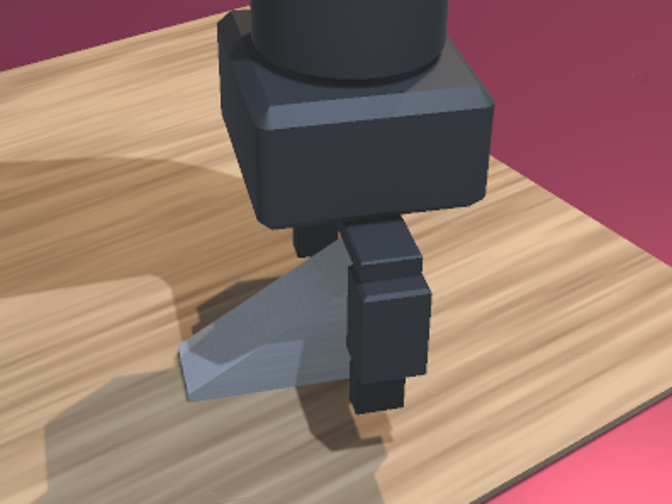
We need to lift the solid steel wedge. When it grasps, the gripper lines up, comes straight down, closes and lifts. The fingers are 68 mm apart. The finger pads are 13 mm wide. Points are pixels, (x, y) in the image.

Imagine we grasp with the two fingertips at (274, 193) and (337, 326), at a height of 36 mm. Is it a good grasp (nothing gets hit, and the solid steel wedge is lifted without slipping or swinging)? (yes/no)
no
